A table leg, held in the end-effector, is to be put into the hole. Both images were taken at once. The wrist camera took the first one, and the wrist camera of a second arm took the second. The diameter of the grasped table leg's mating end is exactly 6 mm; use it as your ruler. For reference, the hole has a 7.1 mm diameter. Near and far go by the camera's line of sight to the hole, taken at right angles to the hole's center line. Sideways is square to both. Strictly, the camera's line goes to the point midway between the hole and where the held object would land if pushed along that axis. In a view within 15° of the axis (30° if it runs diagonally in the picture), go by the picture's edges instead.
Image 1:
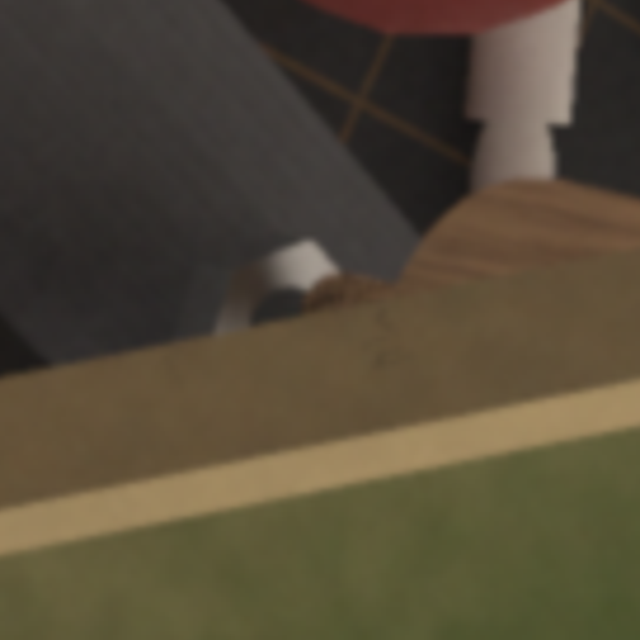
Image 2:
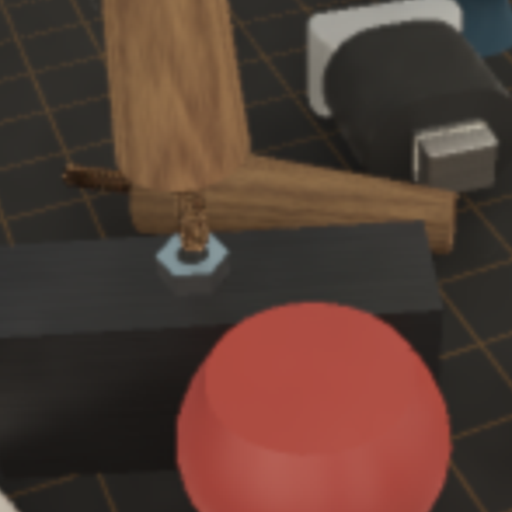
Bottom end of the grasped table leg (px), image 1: [330, 308]
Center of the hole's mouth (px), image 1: [286, 329]
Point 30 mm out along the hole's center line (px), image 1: [513, 388]
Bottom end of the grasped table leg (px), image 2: [195, 242]
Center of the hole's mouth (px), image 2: [192, 253]
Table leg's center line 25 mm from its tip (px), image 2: [181, 141]
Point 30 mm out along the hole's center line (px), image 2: [179, 132]
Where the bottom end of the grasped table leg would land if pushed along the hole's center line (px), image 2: [197, 260]
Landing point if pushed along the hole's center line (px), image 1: [296, 300]

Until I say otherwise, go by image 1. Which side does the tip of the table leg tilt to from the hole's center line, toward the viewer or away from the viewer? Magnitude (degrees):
Toward, 2°

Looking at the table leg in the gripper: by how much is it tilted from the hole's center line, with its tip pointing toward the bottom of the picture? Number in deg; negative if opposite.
1
